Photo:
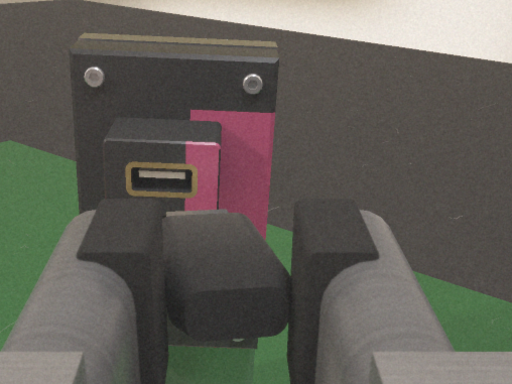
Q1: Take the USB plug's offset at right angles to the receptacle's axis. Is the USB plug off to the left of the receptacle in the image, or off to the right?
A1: It's off to the right.
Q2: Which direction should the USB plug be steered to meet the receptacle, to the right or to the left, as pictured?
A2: It should be steered to the left.
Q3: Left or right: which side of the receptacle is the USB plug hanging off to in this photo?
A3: right
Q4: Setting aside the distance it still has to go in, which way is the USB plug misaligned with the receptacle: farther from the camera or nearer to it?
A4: Farther
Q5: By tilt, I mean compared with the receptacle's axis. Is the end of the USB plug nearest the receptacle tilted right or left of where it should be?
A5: left
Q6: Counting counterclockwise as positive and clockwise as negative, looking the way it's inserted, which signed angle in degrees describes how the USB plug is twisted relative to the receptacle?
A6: 3°
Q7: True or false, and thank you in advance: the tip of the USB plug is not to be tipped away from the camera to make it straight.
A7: True
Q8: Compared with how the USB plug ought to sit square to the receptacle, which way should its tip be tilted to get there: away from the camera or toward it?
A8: Toward it
